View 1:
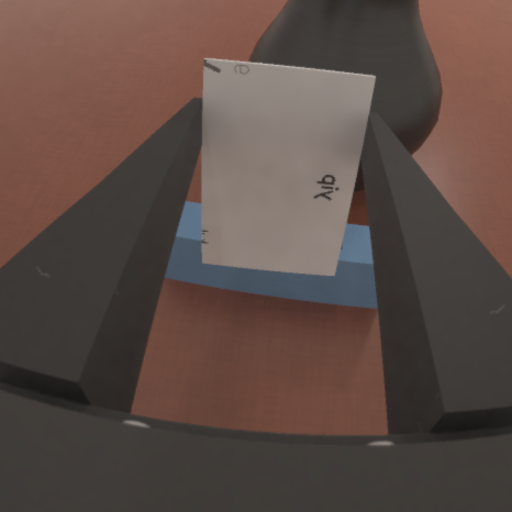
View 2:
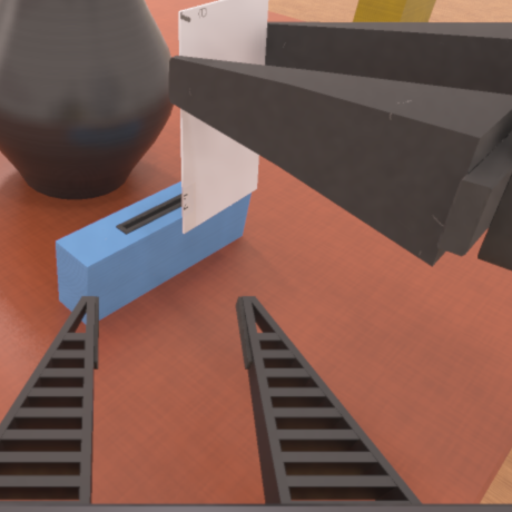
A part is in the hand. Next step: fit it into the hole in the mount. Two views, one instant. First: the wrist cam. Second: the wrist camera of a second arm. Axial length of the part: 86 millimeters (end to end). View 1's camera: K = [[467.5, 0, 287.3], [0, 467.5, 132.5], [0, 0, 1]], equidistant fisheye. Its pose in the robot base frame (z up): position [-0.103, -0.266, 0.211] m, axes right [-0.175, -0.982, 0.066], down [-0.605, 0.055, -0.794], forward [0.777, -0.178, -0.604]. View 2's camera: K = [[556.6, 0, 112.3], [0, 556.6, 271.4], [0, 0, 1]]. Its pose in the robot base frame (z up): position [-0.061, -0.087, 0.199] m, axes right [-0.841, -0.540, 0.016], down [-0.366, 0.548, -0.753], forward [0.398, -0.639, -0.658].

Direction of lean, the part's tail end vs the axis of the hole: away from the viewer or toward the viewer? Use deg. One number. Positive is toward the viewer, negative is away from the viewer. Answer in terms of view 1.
-10

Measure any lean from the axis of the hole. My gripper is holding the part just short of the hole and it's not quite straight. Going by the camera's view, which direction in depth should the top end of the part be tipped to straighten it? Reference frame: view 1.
Toward the camera

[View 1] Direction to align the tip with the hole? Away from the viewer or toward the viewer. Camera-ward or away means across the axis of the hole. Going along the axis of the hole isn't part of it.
Away

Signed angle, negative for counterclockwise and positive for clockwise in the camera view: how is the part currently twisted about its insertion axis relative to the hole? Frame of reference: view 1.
-5°

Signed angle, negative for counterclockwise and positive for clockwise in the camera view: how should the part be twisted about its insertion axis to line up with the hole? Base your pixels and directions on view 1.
5°

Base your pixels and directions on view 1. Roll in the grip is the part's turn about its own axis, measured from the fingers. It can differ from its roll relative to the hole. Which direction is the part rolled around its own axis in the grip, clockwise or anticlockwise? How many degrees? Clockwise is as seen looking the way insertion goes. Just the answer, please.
0°

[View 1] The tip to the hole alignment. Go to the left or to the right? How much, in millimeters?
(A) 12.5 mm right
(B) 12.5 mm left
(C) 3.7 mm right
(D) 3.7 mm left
C

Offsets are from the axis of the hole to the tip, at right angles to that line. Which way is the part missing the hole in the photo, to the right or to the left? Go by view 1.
It's missing it to the left.
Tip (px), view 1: [268, 270]
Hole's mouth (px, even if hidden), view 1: [279, 233]
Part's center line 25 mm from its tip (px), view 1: [273, 222]
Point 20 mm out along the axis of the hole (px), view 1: [281, 205]
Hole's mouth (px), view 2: [166, 206]
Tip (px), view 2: [221, 210]
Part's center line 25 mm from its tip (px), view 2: [223, 157]
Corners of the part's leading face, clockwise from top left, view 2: [184, 232], [253, 189], [255, 190], [186, 232]
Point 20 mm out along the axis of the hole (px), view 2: [170, 171]
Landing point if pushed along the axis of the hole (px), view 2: [216, 239]
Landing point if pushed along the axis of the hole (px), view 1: [266, 292]

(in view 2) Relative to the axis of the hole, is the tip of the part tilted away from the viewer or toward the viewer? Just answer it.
Toward

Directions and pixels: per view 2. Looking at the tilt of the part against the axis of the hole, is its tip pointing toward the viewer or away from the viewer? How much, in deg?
7° toward

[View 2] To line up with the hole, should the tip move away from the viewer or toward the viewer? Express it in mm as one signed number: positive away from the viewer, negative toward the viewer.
22.4

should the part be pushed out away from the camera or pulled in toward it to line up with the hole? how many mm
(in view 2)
pushed out away from the camera, 22.4 mm
